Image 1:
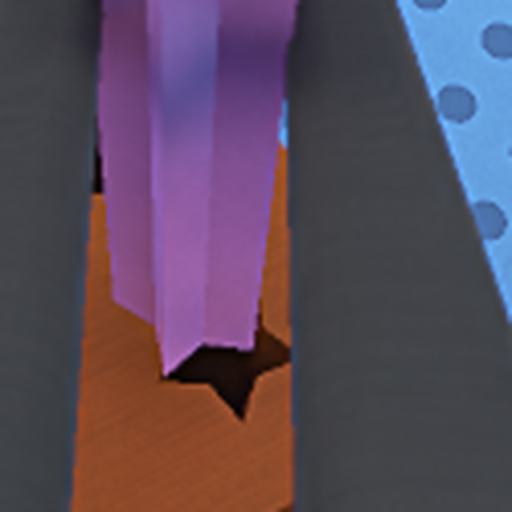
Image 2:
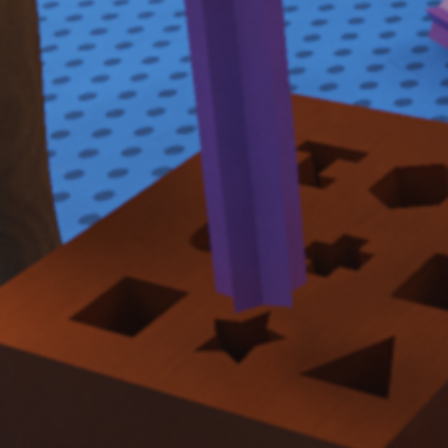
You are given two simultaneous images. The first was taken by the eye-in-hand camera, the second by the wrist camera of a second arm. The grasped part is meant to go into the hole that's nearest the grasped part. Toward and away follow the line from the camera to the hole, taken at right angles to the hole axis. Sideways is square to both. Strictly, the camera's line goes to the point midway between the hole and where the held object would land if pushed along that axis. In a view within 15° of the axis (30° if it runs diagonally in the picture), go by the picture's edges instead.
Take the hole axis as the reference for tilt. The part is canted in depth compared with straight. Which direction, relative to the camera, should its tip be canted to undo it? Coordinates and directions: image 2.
Away from the camera

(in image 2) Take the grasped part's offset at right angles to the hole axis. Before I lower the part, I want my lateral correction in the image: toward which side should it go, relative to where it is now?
The left.

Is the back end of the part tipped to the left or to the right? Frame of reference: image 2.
right

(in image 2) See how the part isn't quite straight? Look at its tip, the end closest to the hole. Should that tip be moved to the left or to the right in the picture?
Right

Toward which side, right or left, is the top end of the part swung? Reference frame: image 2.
right
